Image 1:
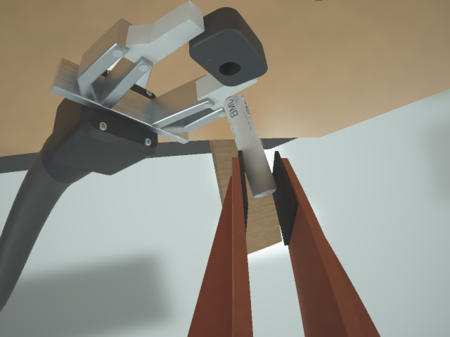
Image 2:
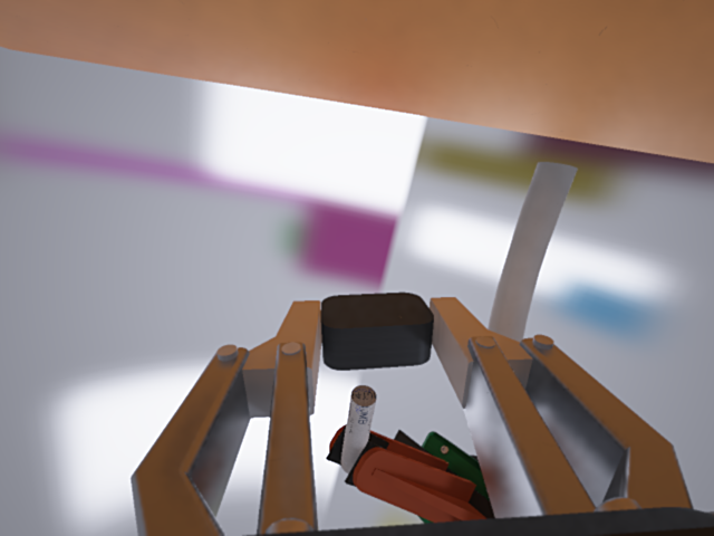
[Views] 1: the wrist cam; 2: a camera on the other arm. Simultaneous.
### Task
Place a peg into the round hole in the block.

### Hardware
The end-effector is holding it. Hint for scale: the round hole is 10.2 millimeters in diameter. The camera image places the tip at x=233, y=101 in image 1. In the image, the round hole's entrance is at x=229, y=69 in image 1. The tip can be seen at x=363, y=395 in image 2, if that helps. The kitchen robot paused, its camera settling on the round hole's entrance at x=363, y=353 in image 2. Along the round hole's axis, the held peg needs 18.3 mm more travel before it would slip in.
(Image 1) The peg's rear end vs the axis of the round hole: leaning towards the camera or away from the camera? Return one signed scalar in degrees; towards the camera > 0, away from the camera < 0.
-1.2

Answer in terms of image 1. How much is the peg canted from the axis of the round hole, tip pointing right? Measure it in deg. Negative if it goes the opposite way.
-10.7

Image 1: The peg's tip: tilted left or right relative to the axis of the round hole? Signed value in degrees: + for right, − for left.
-10.7
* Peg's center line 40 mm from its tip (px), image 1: x=263, y=187
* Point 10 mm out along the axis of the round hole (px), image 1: x=231, y=86
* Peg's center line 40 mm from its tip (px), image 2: x=352, y=459
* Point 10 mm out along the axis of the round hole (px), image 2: x=363, y=377
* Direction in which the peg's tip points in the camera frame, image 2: [0.12, -0.88, -0.47]
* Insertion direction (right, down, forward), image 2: [0.00, -0.94, -0.34]
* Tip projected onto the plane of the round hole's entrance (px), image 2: x=363, y=353
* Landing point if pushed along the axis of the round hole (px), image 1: x=229, y=69
